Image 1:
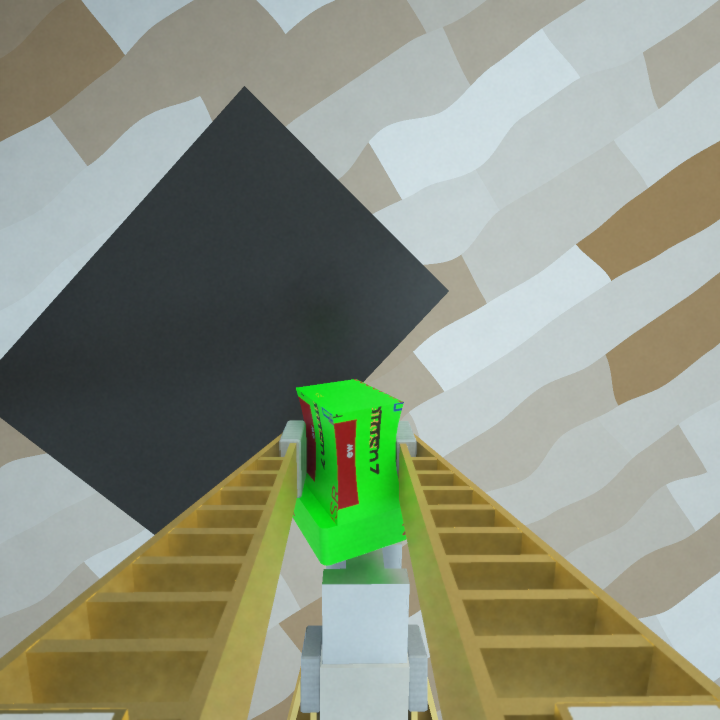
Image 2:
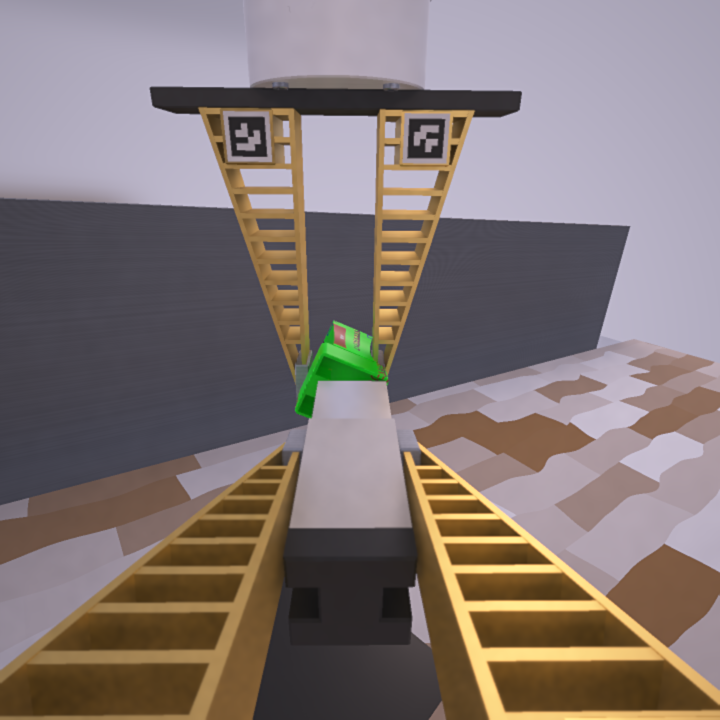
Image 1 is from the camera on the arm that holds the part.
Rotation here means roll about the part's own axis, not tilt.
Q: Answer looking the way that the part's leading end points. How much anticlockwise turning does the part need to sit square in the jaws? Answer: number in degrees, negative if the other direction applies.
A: -25
